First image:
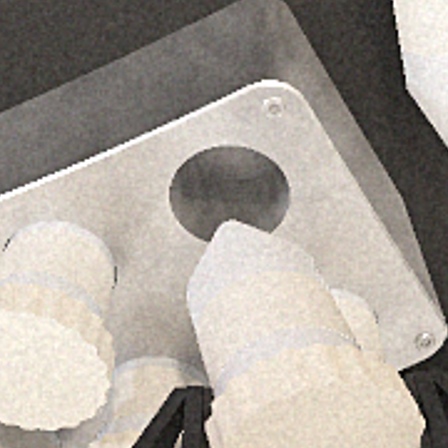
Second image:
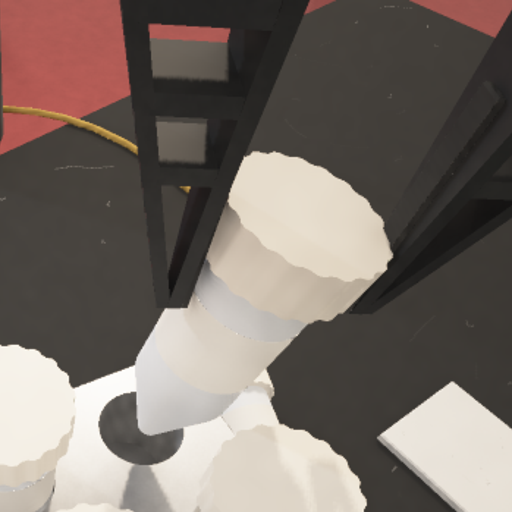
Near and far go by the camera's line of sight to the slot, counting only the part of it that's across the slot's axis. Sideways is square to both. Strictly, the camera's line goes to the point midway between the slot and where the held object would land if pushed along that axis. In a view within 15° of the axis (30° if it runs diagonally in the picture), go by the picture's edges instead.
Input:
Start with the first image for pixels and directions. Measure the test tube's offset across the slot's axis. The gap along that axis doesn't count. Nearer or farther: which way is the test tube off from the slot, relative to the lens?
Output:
Farther

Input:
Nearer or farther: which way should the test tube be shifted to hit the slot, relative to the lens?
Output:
Nearer

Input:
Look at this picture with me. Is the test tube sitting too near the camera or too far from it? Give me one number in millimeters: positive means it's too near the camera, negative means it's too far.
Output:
-3.8 mm

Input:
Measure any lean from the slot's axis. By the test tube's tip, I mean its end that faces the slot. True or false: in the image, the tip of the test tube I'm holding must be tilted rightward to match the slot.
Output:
True
